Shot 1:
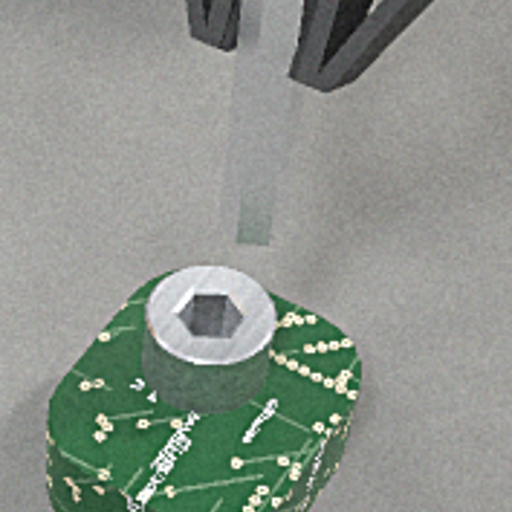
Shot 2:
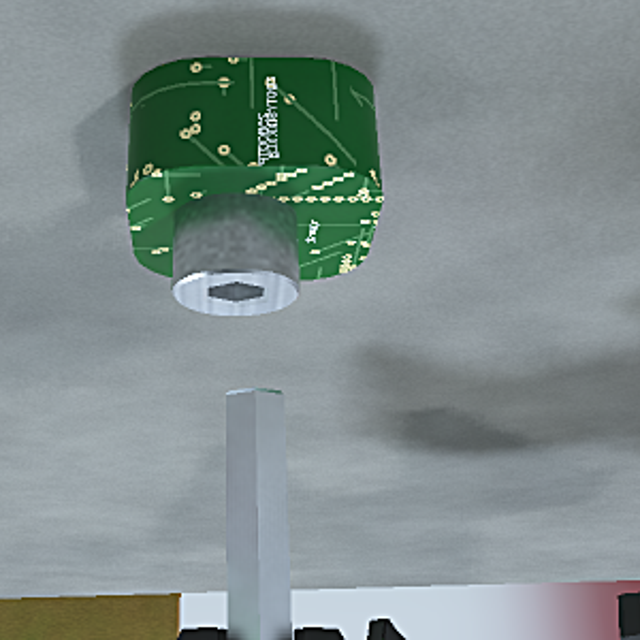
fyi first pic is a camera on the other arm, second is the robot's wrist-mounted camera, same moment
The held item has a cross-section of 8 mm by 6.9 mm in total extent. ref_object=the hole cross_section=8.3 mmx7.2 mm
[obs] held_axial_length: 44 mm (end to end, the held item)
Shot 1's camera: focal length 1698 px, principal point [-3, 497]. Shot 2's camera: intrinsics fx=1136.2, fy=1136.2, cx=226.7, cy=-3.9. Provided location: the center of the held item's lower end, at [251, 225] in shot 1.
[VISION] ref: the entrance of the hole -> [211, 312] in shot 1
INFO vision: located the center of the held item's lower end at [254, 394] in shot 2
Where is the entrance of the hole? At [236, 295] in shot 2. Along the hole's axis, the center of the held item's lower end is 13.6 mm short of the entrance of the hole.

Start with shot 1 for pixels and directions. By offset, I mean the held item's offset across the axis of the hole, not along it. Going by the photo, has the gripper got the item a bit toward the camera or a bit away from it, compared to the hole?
A bit away from the camera, 2.7 mm.

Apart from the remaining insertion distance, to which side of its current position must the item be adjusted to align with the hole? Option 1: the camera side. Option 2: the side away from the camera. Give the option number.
1
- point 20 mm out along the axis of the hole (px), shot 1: [225, 201]
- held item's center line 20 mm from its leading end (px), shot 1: [266, 105]
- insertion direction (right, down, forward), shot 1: [0.02, 0.56, 0.83]
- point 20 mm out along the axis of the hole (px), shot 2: [237, 458]
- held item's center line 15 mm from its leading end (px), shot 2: [257, 531]
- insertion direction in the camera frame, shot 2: [0.00, -0.82, 0.57]
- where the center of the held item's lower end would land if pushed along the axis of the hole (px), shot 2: [252, 284]
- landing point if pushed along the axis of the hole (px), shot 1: [240, 299]

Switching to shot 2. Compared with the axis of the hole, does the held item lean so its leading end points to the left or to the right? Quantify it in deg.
0 degrees

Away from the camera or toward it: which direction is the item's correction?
Away from the camera.

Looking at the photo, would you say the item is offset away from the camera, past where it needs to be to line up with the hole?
No
